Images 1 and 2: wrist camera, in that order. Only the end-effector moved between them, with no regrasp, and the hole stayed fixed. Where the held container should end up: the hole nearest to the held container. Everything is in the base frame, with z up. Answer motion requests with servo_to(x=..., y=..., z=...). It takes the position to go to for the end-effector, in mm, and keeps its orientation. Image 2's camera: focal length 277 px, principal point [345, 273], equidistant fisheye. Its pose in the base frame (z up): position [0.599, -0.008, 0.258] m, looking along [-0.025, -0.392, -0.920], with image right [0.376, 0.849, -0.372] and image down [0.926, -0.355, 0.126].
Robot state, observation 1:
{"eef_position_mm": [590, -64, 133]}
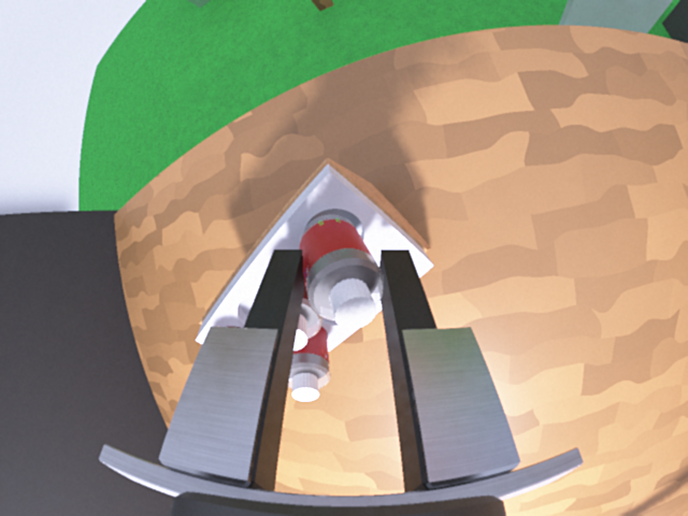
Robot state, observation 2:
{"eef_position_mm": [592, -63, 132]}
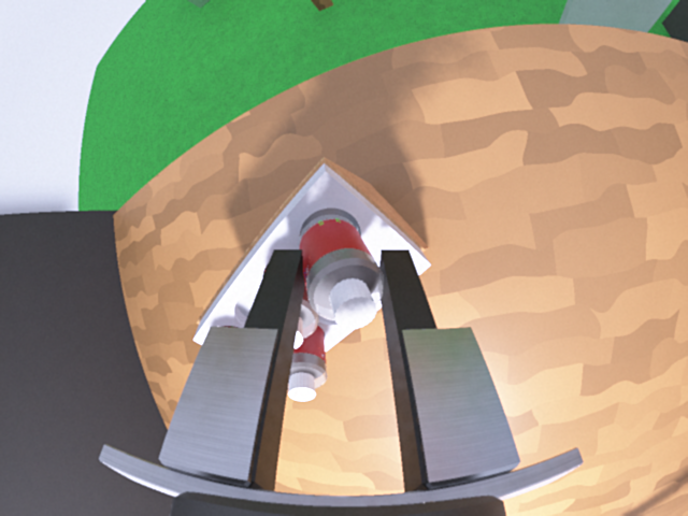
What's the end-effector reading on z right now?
132
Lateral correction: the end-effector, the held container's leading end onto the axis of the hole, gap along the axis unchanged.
servo_to(x=592, y=-61, z=132)
